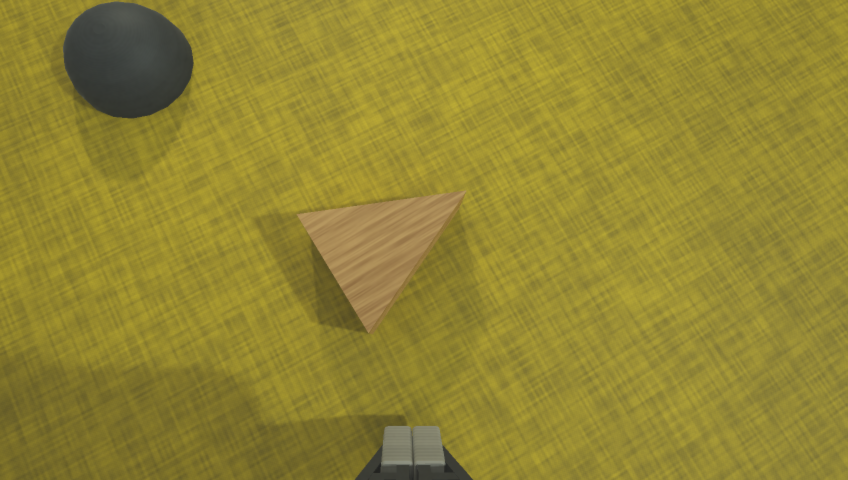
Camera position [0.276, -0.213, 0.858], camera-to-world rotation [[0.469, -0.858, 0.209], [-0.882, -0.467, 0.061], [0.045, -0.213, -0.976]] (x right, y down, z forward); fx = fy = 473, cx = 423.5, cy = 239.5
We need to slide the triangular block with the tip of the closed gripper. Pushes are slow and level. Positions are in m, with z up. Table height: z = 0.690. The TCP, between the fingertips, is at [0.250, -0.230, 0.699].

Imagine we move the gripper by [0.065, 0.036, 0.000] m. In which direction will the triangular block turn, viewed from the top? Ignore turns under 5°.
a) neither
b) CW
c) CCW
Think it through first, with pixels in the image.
The push goes from [411, 447] to [410, 217].
In the image, it goes mostly up.
The center of mass is at [379, 250].
The push's line passes right of the center of mass.
Pushing up, right of the center of mass, turns it counterclockwise.
Answer: c

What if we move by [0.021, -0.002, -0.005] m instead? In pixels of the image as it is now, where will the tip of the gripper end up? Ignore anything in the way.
[447, 386]
